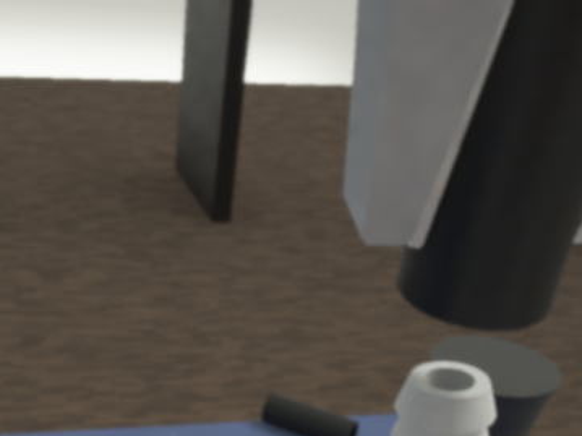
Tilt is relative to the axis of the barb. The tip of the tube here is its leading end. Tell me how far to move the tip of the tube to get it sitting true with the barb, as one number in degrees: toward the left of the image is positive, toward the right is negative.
-5°

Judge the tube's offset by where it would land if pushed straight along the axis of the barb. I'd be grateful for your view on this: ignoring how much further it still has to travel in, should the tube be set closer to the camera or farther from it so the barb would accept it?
farther

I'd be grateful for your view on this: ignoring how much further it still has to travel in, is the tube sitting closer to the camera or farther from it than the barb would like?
closer

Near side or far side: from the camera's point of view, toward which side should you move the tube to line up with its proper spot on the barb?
Far side

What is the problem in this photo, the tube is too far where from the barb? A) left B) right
B

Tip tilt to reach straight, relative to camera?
3° toward the camera.

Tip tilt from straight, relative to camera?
3° away from the camera.
